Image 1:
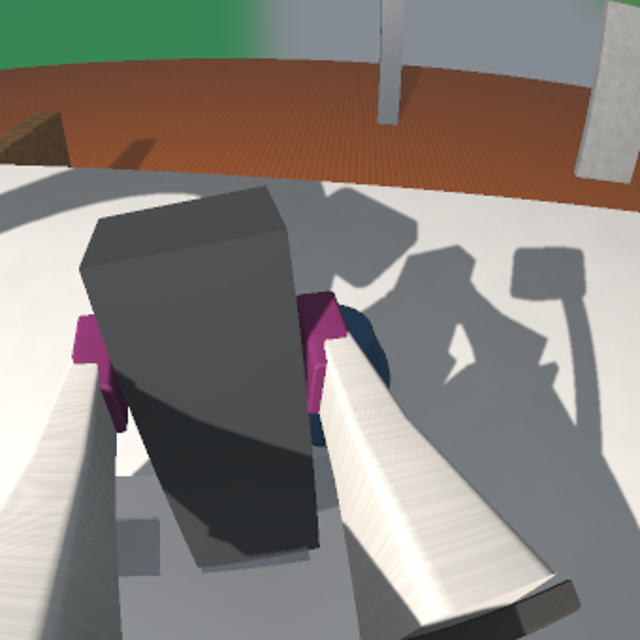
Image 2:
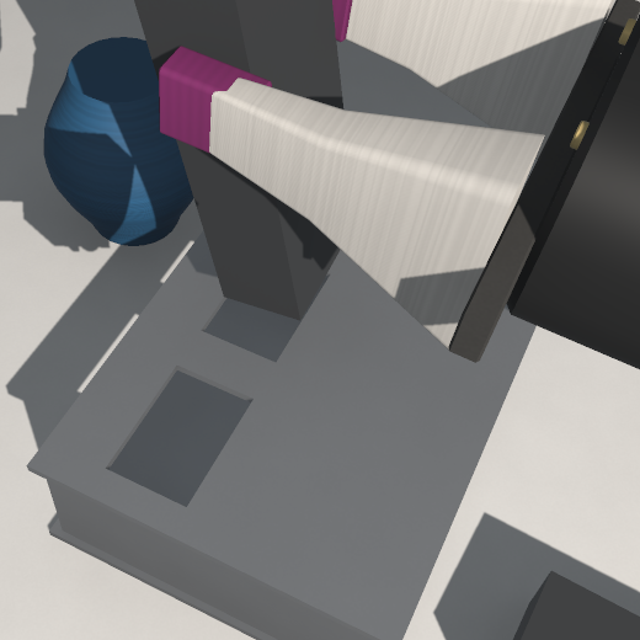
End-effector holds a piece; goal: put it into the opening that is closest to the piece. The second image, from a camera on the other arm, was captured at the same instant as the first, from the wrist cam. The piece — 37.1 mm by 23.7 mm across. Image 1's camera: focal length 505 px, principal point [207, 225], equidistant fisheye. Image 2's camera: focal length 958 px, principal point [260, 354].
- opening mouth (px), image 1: [252, 537]
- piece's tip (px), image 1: [254, 528]
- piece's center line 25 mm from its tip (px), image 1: [243, 484]
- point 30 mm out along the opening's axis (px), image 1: [252, 501]
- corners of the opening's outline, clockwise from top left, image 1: [197, 513], [299, 501], [311, 559], [201, 573]
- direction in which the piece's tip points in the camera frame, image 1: [0.19, 0.90, 0.39]
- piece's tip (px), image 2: [290, 259]
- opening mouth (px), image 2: [267, 301]
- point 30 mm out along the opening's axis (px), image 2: [271, 233]
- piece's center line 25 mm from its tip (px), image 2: [278, 197]
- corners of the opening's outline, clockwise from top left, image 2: [259, 246], [330, 274], [275, 362], [200, 330]
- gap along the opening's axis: 22.8 mm
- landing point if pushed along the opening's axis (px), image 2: [286, 309]
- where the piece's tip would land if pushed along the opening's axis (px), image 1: [254, 553]
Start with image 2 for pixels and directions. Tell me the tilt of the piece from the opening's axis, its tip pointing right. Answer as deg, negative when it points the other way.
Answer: 10
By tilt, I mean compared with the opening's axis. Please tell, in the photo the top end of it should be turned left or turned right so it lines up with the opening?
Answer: right
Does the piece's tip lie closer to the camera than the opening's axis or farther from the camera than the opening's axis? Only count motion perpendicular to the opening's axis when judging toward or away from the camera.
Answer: closer
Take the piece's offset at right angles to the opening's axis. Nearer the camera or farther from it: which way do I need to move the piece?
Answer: Farther from it.
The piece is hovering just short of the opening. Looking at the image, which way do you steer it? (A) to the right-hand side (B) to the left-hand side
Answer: B
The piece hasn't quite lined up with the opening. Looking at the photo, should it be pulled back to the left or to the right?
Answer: It should be pulled back to the left.
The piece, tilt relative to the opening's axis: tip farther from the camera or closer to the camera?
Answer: farther
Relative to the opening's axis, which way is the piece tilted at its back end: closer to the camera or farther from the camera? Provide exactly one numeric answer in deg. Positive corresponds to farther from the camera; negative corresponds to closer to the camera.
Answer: -2
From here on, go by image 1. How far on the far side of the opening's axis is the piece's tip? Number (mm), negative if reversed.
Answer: -6.5
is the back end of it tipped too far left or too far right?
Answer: left
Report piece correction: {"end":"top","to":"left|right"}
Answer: {"end":"top","to":"right"}
